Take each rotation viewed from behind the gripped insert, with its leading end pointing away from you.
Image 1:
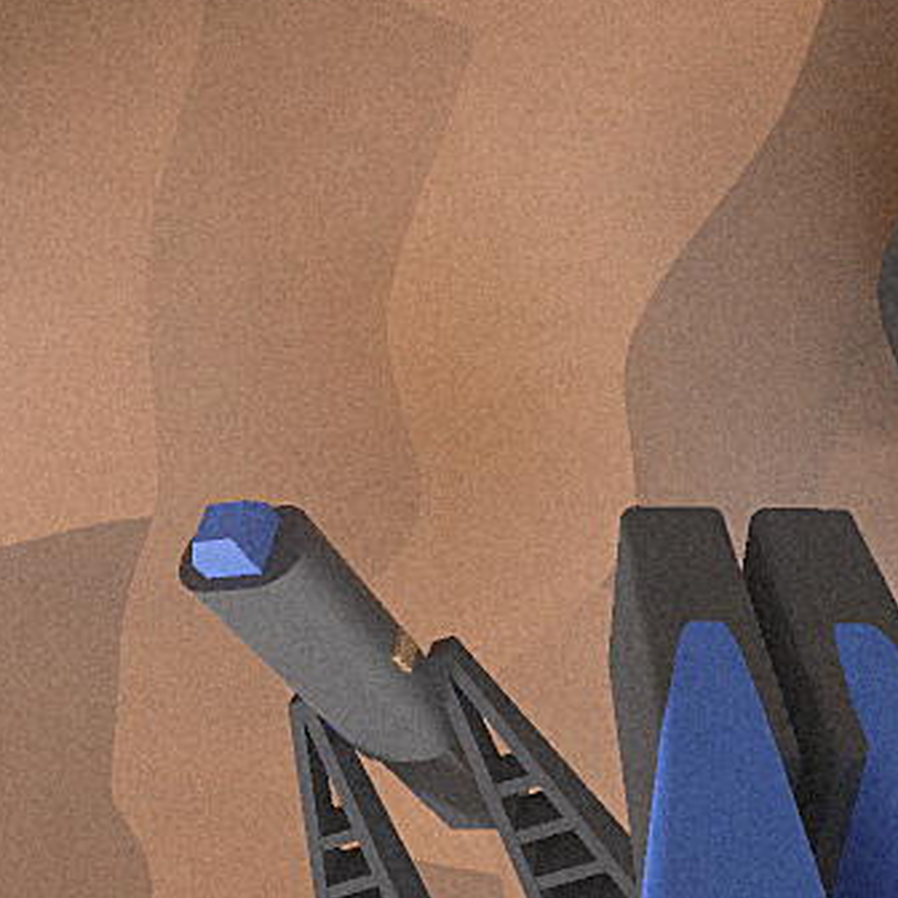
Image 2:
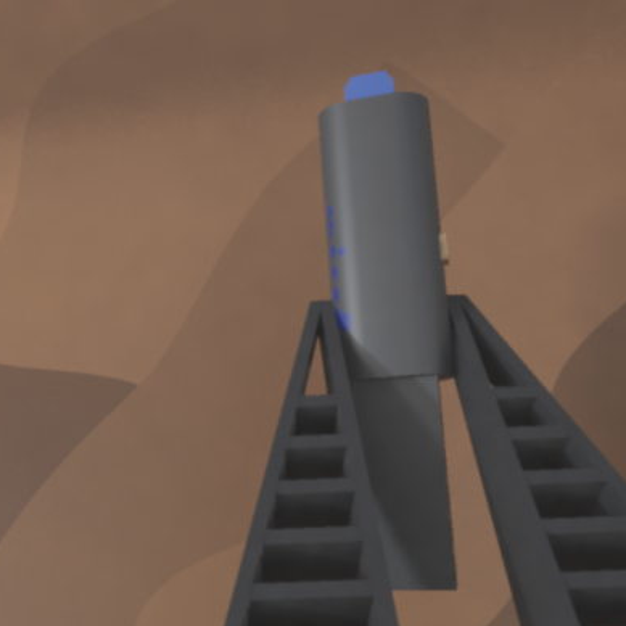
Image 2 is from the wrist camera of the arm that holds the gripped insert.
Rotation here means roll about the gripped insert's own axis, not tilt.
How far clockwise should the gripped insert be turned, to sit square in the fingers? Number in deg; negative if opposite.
16.8
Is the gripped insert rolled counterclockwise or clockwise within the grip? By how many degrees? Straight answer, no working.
16.8 degrees counterclockwise
